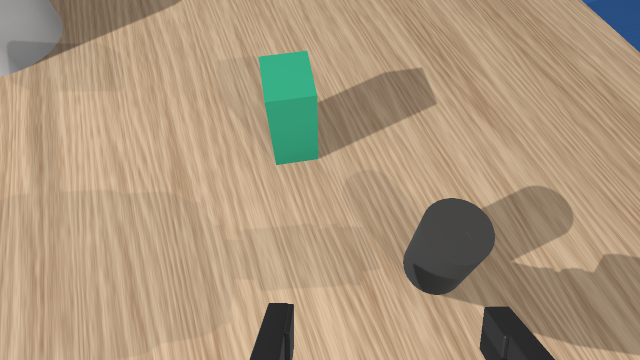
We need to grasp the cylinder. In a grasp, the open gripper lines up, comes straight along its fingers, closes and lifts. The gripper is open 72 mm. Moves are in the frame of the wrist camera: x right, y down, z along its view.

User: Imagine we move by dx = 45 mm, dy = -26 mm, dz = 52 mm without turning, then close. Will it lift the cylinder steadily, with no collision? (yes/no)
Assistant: yes

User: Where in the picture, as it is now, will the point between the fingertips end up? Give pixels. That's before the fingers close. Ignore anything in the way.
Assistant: (456, 238)

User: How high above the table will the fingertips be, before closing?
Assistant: 30 mm

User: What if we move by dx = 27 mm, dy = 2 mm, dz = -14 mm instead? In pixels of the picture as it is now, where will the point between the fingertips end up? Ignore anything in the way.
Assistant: (471, 345)
